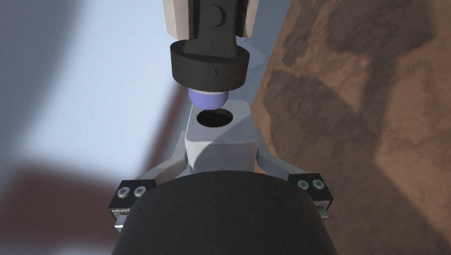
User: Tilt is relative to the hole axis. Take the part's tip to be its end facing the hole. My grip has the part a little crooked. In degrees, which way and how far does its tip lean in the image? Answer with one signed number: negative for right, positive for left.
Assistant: 6°

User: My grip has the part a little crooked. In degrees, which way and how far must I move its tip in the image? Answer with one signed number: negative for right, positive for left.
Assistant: -6°

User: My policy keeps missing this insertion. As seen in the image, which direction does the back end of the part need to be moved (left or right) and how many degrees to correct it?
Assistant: Left, 6 degrees

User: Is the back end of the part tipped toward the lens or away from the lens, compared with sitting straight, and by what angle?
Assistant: Toward the lens, 3°

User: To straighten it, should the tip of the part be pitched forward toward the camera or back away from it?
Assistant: The tip should be pitched forward toward the camera.

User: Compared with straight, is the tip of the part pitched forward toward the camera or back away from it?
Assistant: The tip is pitched back away from the camera.

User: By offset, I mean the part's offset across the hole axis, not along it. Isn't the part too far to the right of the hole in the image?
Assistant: No
